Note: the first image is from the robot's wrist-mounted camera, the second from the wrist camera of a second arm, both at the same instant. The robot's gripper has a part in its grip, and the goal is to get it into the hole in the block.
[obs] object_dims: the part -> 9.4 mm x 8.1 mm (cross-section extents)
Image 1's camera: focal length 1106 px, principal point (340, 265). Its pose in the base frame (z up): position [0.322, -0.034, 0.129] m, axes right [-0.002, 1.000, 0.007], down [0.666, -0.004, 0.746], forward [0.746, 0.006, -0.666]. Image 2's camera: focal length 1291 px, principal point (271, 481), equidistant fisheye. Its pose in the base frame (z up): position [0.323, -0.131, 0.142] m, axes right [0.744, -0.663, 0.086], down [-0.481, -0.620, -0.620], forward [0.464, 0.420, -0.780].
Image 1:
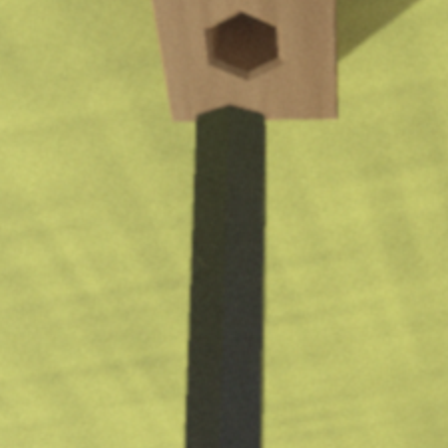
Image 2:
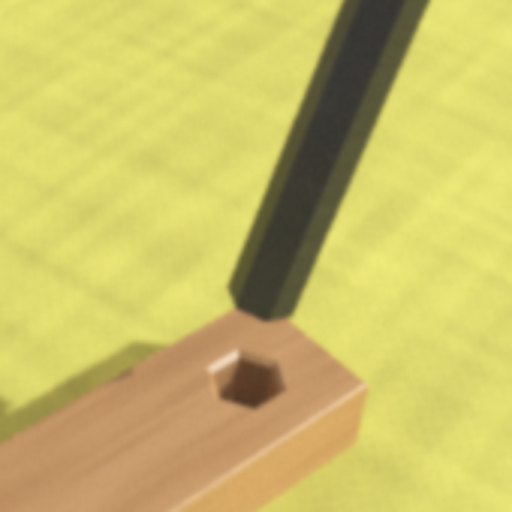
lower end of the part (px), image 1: (232, 120)
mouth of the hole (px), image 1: (244, 46)
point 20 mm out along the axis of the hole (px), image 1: (236, 151)
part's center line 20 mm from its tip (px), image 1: (228, 276)
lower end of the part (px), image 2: (258, 305)
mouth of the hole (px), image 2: (246, 379)
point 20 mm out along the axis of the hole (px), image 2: (257, 271)
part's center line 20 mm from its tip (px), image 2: (314, 170)
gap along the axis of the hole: 15 mm
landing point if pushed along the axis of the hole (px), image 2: (249, 382)
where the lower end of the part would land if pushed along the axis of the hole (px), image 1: (238, 45)

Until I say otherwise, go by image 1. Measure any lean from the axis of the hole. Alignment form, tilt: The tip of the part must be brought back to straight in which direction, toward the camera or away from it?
The tip must be brought back 21° away from the camera.

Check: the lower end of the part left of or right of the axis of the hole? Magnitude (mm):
1 mm left

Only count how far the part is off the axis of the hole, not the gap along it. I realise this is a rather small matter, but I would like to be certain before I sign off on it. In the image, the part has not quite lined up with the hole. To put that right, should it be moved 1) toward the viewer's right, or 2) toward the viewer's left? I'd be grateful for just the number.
1

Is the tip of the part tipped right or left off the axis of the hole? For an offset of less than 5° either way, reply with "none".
none

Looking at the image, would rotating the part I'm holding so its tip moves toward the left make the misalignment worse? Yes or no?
Yes

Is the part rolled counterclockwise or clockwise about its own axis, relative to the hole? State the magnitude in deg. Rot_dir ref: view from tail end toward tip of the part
1° clockwise
